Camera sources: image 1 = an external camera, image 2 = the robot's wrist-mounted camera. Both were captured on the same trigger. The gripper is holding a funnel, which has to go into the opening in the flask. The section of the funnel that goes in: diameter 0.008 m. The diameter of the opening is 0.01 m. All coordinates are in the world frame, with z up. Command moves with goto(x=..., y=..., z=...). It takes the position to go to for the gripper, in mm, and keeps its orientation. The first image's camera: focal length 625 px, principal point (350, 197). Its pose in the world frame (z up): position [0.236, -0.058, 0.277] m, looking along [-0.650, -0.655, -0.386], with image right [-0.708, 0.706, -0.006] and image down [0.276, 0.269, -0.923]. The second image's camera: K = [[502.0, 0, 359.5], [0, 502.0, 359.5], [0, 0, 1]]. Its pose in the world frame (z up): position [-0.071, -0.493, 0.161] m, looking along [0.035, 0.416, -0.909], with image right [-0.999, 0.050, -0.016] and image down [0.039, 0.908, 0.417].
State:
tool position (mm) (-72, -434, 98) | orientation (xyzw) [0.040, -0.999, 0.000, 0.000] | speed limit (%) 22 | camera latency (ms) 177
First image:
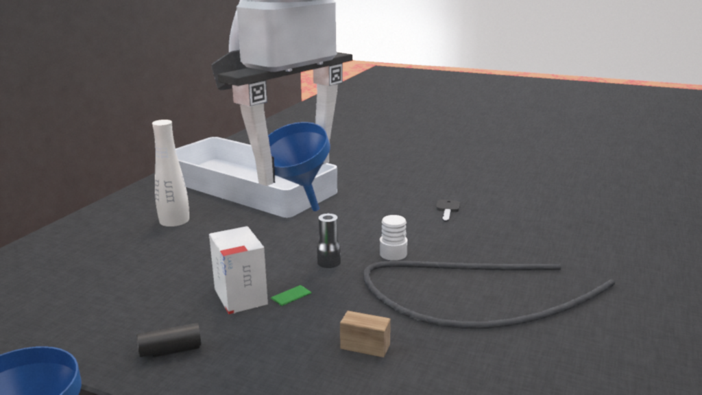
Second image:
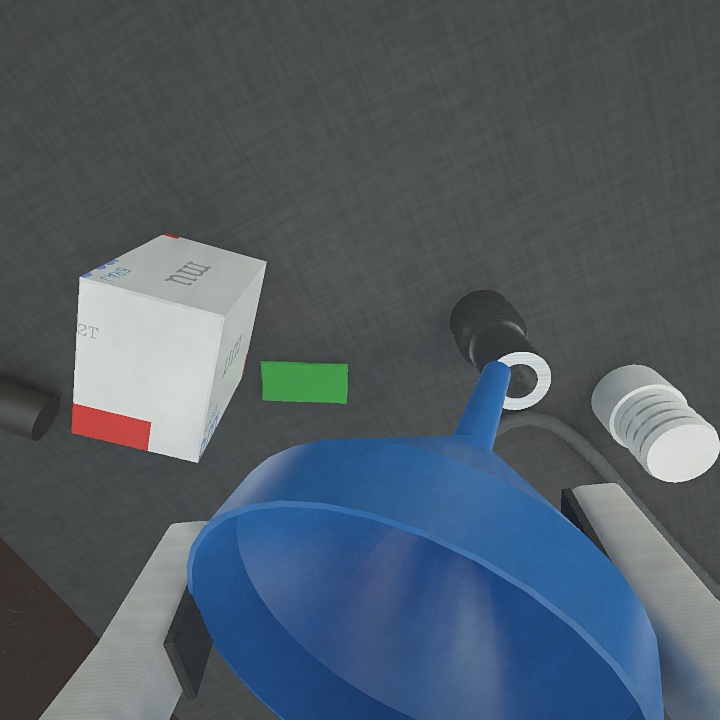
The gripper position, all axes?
(-72, -434, 98)
